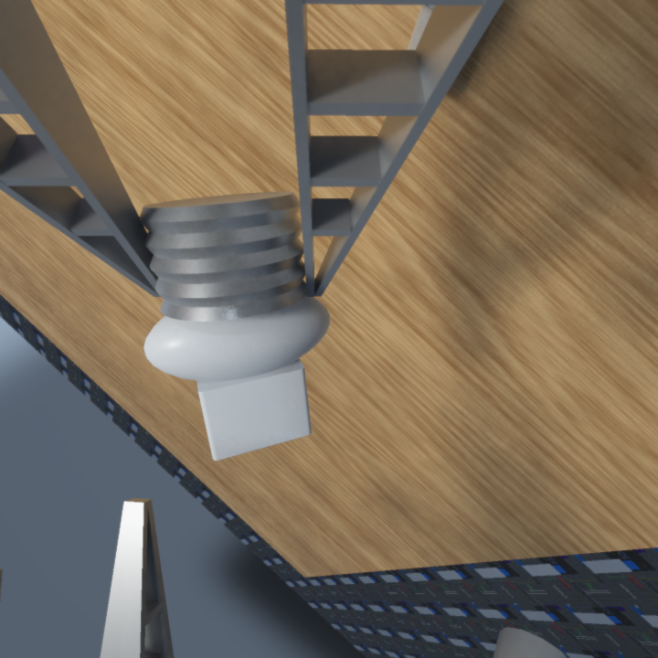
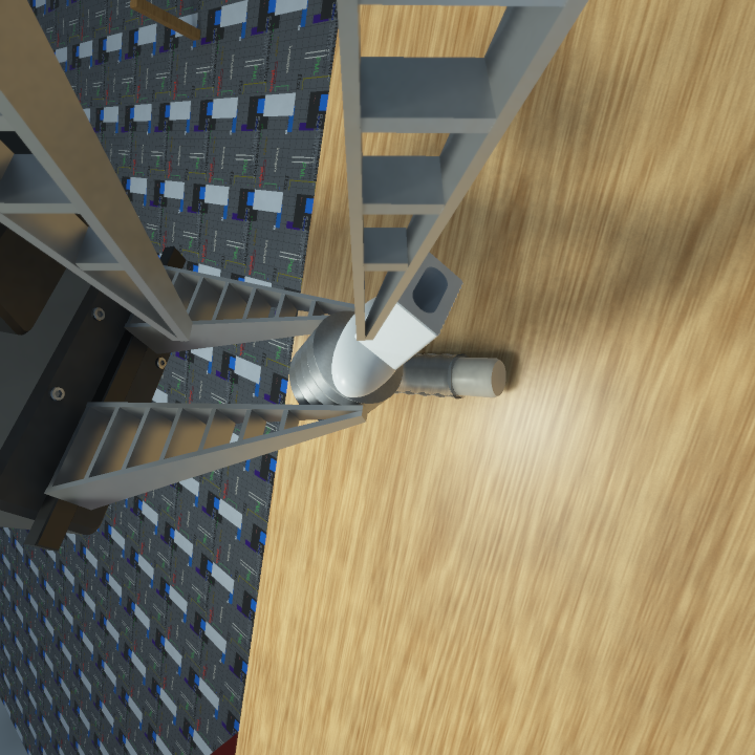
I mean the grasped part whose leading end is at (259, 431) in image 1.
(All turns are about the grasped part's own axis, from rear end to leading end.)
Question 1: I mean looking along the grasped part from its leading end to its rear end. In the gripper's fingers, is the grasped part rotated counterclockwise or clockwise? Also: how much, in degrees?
clockwise, 19°

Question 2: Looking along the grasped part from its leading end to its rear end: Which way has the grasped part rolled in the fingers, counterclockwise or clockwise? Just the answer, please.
clockwise

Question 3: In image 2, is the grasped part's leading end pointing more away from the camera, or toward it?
toward
